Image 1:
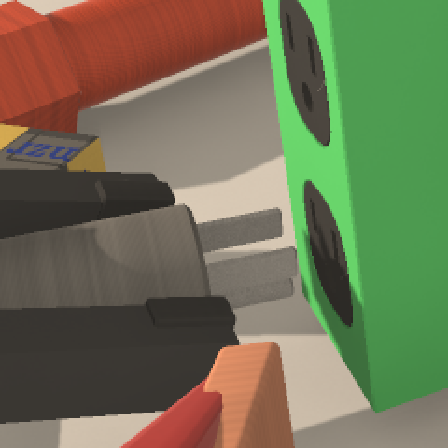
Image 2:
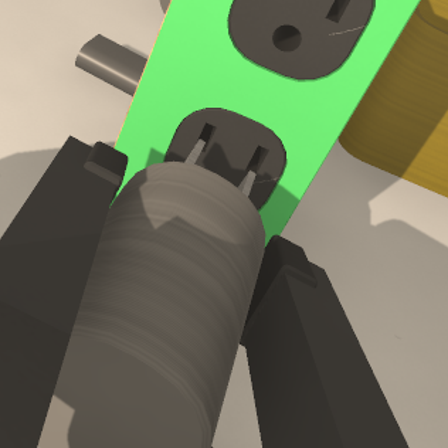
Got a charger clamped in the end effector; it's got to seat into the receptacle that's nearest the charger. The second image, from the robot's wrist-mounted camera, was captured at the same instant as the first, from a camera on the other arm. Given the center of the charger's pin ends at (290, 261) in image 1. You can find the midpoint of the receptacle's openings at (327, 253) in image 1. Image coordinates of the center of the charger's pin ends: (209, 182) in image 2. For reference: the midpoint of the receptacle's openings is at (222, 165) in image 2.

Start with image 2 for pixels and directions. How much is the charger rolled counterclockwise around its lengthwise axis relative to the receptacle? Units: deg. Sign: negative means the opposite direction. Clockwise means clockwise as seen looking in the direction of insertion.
-6.8
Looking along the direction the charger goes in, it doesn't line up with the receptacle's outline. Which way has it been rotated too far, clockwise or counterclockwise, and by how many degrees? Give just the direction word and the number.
clockwise 6.8
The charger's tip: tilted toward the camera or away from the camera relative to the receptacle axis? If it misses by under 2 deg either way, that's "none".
Away
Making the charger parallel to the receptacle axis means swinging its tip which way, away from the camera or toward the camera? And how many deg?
Toward, 3.2 deg
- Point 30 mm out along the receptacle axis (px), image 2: (199, 251)
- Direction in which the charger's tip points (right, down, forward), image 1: [0.95, -0.15, 0.29]
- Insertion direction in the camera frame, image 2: [0.20, -0.46, 0.86]
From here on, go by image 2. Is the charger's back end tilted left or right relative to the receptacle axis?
Left
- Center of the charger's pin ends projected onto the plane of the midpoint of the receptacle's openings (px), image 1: (324, 250)
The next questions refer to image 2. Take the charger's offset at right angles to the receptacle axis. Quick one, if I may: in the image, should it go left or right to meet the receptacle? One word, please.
right
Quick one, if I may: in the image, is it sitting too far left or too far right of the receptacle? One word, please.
left
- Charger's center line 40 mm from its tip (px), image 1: (83, 305)
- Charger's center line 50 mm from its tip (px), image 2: (136, 341)
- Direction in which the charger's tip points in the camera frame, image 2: [0.27, -0.39, 0.88]
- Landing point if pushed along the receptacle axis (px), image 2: (215, 164)
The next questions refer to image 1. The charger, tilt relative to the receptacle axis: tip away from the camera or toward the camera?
Toward
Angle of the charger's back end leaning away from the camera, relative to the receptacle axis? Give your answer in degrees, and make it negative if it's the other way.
2.7
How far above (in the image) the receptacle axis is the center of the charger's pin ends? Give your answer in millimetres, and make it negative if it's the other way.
1
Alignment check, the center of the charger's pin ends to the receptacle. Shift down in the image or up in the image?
Down
